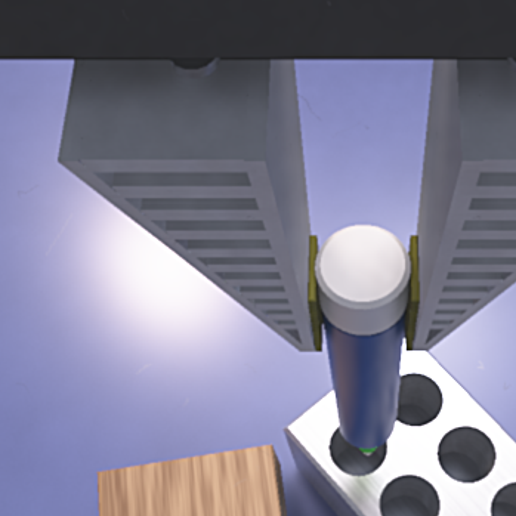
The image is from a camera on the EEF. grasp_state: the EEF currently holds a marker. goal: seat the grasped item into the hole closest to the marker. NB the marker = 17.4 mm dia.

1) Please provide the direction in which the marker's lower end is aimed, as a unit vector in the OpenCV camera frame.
[0.01, 0.35, 0.94]

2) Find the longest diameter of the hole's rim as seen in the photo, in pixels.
60 px

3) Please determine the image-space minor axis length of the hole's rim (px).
58 px

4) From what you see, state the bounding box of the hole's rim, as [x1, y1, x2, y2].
[328, 418, 388, 476]

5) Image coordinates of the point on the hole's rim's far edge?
(358, 418)

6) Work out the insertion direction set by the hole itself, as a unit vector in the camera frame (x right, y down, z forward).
[0.00, 0.35, 0.94]

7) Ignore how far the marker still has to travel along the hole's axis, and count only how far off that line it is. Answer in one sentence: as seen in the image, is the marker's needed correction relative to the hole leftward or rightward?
Its needed correction is leftward.

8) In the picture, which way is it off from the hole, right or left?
right

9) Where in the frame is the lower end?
(367, 453)

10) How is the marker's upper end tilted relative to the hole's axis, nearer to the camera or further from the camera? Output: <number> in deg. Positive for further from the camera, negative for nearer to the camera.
0

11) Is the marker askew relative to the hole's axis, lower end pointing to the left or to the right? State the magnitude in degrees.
Right, 1°

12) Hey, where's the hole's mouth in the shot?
(358, 446)

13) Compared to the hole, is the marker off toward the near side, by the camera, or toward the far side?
Toward the near side, 2.7 mm.

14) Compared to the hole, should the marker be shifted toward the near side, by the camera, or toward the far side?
Toward the far side, 2.7 mm.
